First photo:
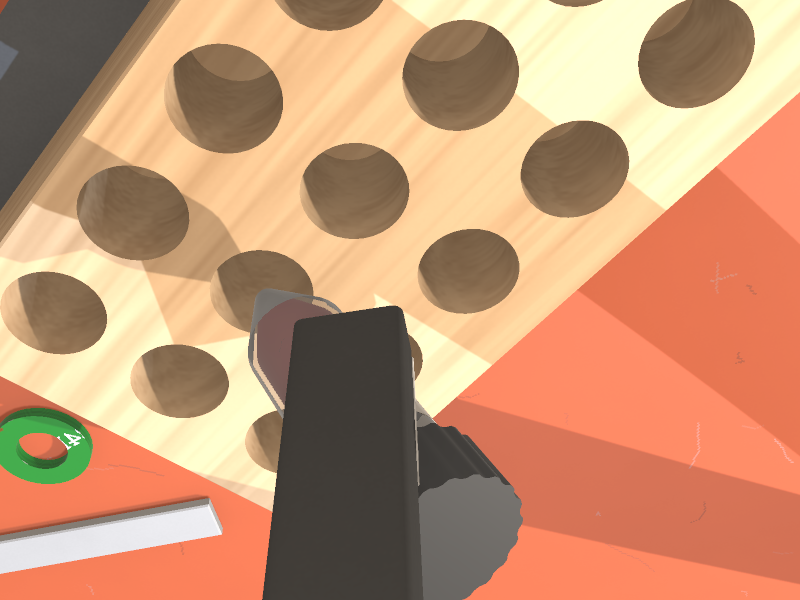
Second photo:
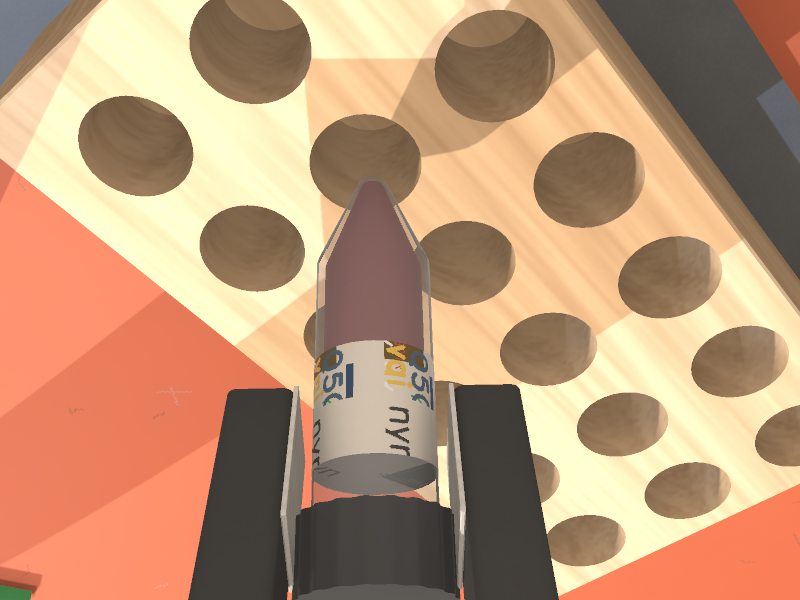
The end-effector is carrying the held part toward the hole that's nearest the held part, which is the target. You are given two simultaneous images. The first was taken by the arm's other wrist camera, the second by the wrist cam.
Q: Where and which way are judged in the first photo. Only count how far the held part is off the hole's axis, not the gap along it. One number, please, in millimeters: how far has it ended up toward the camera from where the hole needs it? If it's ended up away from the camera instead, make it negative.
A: +2 mm
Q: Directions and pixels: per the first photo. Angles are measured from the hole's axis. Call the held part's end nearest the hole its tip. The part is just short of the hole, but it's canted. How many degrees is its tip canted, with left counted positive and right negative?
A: +21.4°
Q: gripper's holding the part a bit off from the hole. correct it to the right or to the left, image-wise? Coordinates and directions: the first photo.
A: to the left
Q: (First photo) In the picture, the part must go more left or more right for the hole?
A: More left
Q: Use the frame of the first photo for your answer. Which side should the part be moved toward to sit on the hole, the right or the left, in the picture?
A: left
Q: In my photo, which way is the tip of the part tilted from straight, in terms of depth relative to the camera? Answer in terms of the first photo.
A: Away from the camera
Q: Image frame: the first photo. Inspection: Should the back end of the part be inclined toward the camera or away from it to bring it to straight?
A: The back end should be inclined 8.3° away from the camera.
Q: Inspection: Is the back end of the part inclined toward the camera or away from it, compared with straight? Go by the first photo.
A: The back end is inclined 8.3° toward the camera.
